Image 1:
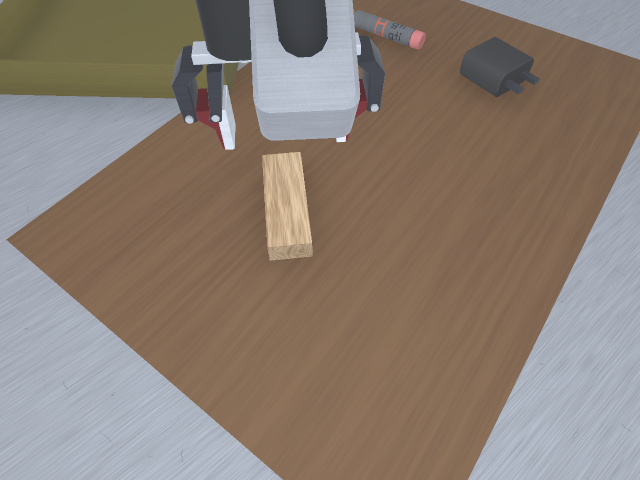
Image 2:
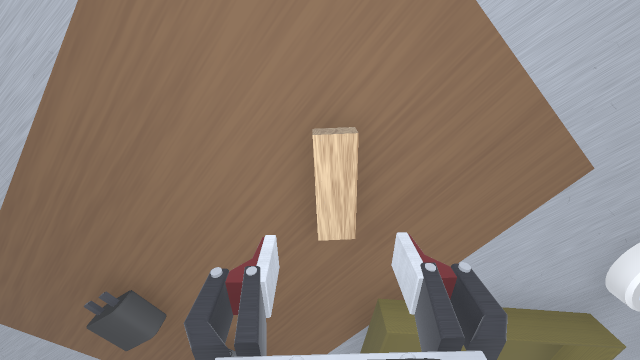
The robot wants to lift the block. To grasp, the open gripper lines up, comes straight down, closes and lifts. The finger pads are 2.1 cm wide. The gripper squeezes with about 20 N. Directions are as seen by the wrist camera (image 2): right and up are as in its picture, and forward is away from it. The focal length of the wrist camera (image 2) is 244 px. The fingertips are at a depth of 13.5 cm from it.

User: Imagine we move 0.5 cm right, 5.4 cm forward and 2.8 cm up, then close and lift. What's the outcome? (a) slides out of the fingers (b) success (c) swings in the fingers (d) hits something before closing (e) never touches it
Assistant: b
